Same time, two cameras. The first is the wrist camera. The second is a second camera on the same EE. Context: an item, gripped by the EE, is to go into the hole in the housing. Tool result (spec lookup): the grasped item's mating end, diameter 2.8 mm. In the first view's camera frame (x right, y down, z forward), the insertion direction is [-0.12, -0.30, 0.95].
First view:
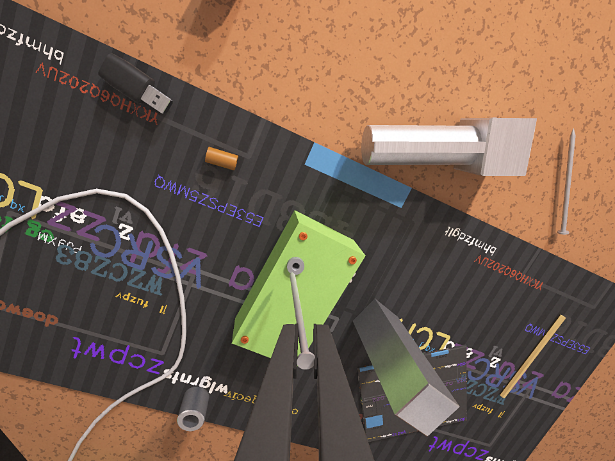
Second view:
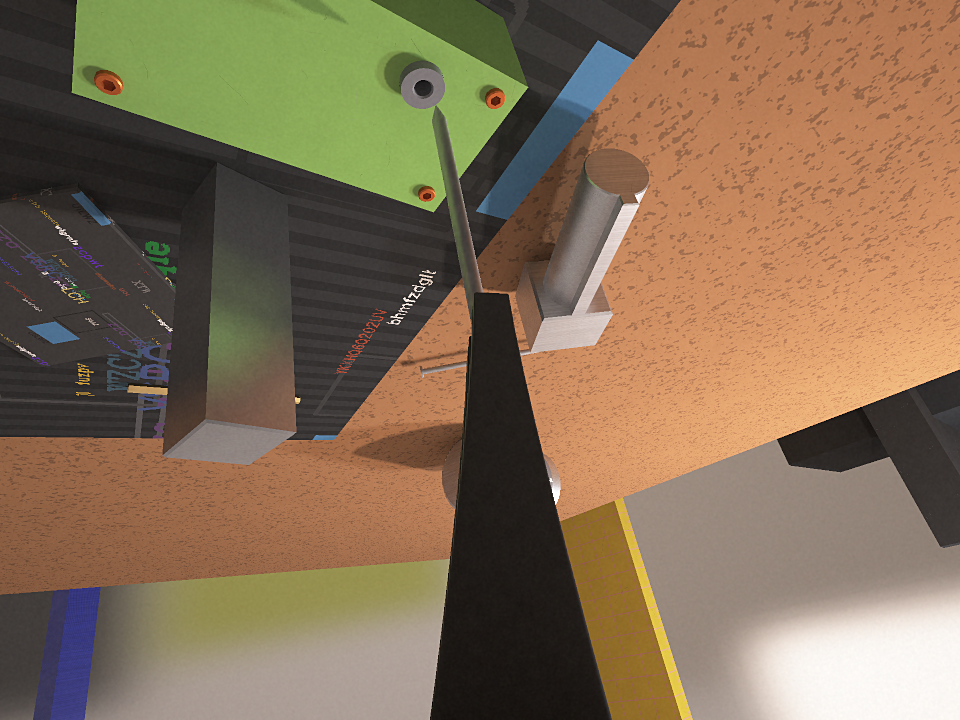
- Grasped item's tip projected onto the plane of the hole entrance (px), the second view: [429, 76]
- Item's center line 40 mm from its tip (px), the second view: [468, 265]
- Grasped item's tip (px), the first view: [291, 272]
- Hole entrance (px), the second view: [423, 89]
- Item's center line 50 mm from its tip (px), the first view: [301, 330]
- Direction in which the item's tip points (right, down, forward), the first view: [-0.11, -0.32, 0.94]
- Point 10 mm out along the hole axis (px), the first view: [297, 274]

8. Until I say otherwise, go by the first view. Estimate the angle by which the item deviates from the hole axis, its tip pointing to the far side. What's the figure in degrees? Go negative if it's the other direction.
-1
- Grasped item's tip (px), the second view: [436, 106]

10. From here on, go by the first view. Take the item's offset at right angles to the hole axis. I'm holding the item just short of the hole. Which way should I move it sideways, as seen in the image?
Right.

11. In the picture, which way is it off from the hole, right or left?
left

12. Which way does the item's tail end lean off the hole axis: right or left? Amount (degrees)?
Left, 1 degree

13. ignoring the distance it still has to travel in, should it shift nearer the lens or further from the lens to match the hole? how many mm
further from the lens, 2 mm
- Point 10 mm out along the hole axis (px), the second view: [430, 121]
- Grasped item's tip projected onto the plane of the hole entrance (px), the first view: [290, 264]
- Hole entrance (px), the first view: [295, 266]

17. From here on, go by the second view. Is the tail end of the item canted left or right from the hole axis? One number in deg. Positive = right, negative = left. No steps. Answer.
-1

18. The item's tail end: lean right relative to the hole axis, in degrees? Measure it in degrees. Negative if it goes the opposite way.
-1
